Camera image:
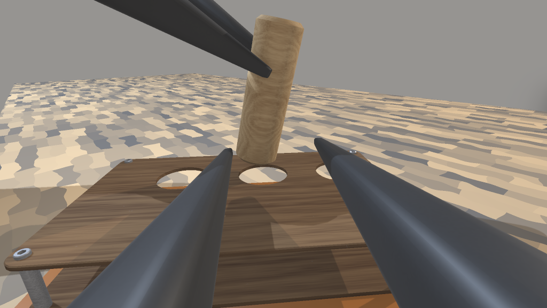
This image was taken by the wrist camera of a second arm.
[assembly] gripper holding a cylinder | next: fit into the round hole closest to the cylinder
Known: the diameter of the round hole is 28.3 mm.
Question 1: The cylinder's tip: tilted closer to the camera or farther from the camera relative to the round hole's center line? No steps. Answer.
farther
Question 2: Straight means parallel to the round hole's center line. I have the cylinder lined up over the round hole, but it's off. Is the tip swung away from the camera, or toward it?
Away from the camera.
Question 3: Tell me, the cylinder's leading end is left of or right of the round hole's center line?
left
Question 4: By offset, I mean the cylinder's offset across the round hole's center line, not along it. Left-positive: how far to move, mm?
-4.0 mm
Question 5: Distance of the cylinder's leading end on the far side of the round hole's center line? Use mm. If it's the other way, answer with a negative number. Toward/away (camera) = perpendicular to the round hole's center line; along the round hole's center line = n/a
3.2
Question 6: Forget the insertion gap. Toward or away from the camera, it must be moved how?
Toward the camera
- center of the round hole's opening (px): (263,173)
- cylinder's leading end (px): (255,157)
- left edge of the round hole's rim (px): (238,174)
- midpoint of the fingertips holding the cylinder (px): (278,72)
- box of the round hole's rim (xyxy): [238, 164, 287, 184]
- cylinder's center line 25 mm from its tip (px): (263,116)
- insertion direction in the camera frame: [0.01, 0.94, 0.35]
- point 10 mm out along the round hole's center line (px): (262,157)
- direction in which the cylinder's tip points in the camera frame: [-0.20, 0.90, 0.39]
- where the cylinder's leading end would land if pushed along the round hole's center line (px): (256,171)
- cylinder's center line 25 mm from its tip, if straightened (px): (253,114)
